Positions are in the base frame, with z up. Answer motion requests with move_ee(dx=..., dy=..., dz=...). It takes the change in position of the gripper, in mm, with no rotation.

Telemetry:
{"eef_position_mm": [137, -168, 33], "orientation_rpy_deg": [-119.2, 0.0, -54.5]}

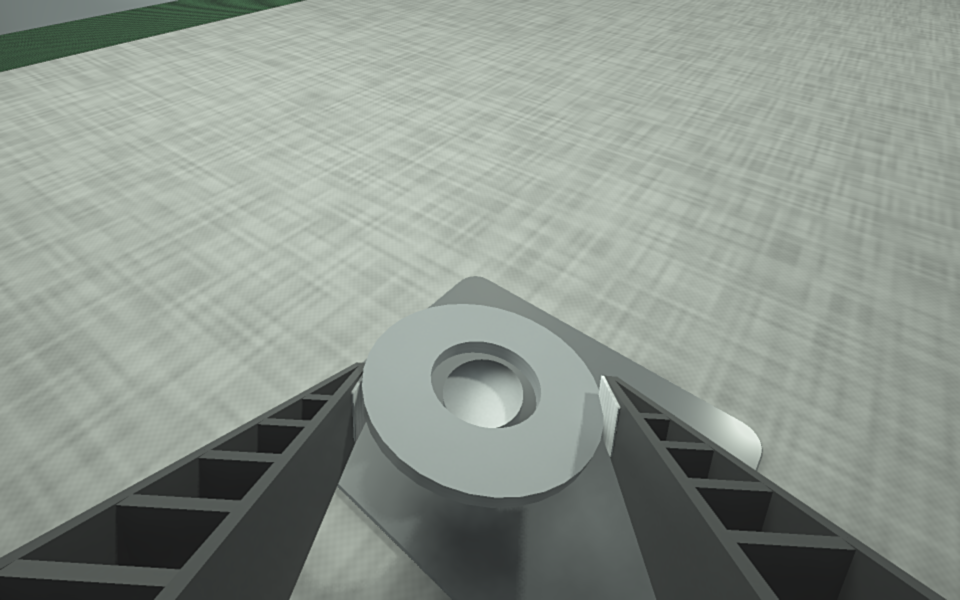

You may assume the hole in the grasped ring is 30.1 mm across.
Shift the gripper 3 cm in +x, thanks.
move_ee(dx=30, dy=0, dz=0)

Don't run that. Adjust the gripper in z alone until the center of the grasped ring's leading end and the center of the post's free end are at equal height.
move_ee(dx=0, dy=0, dz=-7)
